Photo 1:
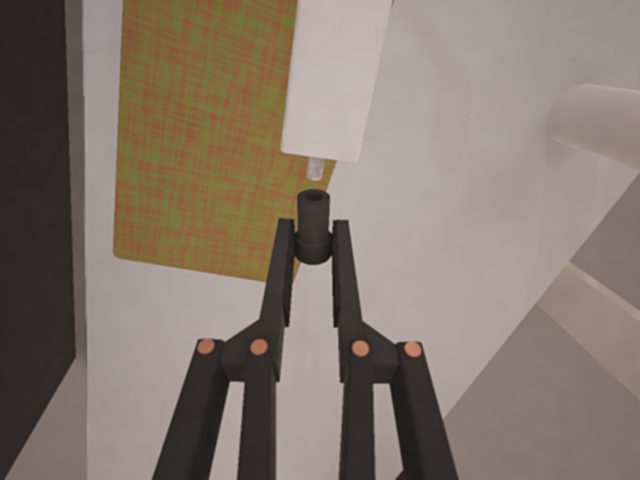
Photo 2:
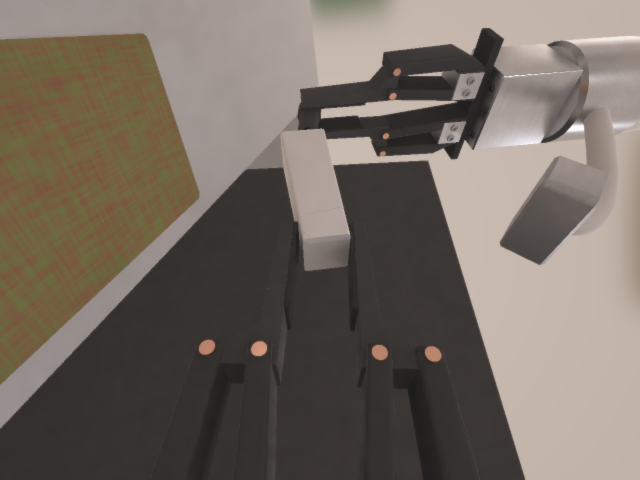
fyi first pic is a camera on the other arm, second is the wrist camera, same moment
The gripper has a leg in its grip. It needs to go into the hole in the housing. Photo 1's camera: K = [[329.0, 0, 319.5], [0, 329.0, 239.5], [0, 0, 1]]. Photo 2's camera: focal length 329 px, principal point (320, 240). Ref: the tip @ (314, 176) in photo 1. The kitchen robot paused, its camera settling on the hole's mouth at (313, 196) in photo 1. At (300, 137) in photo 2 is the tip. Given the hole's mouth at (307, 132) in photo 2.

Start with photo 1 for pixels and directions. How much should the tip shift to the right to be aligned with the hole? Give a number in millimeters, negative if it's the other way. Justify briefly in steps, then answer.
Tip at (314, 176), hole at (313, 196)
Gap along the axis ≈ 6.6 mm
Pushed straight in, it lands at (313, 191)
Its miss has a component of 0.1 px to the right
Scale that way ≈ 2.58 px/mm
Offset = 0.1 / 2.58 = 0.0 mm
=> 0.0
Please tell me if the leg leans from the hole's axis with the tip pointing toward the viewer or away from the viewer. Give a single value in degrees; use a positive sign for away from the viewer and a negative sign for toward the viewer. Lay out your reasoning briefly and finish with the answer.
If it were straight, the leg would be seen about 65° from end-on
It's seen about 55° from end-on
Its tail end leans 65 - 55 = 10° toward the viewer, so its tip points away from the viewer
=> 10
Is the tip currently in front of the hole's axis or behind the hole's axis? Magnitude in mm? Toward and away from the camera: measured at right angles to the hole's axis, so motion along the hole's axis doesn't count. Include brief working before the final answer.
Photo 1: tip at (314, 176), hole at (313, 196)
Photo 2: tip at (300, 137), hole at (307, 132)
Let g be the gap along the axis, d the offset away from photo 1's camera, and s the offset to the right in photo 1
s ≈ 0.0 mm
In photo 1 it looks 7.7 mm out along the axis: 0.88 g + 0.48 d = 7.7
In photo 2 it looks -4.0 mm across the axis (right is positive): -0.99 d - 0.13 s = -4.0
Solving: g = 6.5 mm, d = 4.0 mm
=> 4.0 mm behind
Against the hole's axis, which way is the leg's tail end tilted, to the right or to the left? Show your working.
Tip at (314, 176)
50 mm back along its center line: (338, 25)
If it were straight, that would be at (315, 18)
The difference has a component of 22.4 px to the right
At about 3.55 px/mm, that's 22.4 / 3.55 = 6.3 mm
Its tail end leans asin(6.3 / 50) = 7° that way, so its tip points to the left
=> Right
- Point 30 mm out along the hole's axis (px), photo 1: (314, 115)
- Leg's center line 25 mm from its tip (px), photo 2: (305, 157)
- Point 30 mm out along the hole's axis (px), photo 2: (304, 161)
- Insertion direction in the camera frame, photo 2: [0.03, -0.77, 0.63]
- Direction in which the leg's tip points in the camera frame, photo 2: [-0.15, -0.68, 0.72]
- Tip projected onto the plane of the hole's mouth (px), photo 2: (301, 132)
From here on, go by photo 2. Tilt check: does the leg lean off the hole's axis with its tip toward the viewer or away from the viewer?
Away
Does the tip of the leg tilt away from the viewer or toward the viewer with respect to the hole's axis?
Away
